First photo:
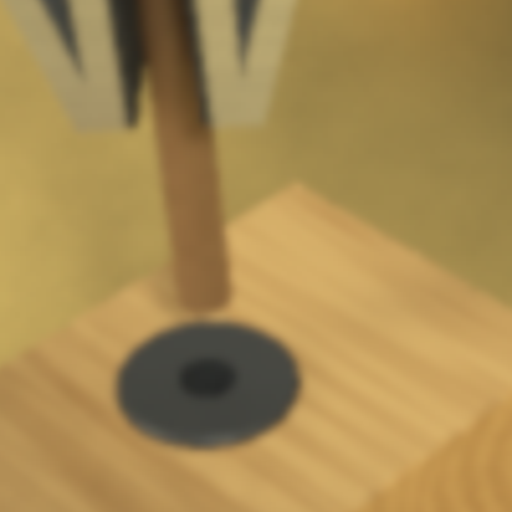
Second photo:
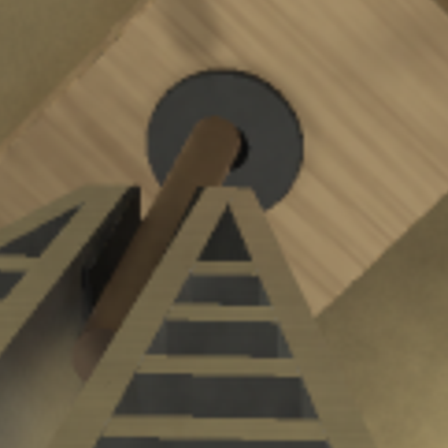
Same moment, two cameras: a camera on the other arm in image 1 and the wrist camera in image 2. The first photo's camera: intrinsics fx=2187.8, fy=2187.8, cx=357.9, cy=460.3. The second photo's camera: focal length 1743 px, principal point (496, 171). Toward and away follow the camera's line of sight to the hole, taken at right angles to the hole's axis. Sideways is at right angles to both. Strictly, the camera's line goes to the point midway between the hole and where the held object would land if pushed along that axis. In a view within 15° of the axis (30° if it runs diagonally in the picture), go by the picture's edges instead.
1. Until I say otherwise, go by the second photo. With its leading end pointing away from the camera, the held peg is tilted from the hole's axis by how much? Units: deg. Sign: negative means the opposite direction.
-2.1
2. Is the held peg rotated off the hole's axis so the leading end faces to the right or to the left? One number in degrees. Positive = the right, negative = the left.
1.1
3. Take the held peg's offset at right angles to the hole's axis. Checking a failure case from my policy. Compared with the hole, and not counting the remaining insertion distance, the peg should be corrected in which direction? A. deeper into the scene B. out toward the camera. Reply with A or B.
A
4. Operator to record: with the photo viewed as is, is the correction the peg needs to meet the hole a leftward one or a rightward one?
Rightward
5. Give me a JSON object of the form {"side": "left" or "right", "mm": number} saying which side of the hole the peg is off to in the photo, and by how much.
{"side": "left", "mm": 1}
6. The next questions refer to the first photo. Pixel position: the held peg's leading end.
(205, 296)
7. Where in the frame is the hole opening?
(207, 377)
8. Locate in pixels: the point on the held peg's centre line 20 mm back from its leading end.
(184, 130)
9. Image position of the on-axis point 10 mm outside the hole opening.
(201, 299)
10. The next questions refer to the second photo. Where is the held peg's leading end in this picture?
(215, 139)
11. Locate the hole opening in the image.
(224, 147)
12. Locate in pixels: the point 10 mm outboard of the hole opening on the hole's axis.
(213, 174)
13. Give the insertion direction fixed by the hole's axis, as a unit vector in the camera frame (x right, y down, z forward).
[-0.02, -0.31, 0.95]
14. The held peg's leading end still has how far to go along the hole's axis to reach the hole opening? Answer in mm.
8 mm
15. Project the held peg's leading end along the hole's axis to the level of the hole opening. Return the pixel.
(224, 120)
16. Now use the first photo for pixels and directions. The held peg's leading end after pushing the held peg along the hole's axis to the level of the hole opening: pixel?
(209, 355)
